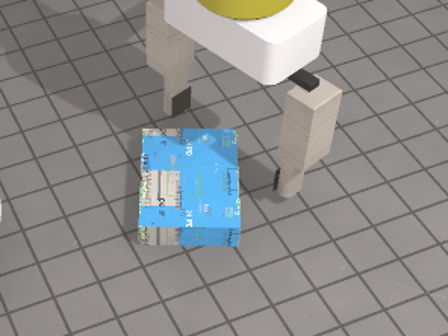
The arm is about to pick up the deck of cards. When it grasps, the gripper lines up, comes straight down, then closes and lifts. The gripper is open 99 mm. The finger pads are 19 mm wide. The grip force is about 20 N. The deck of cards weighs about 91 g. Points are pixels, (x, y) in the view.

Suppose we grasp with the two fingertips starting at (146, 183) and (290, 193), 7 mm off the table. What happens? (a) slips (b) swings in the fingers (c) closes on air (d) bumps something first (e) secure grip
d
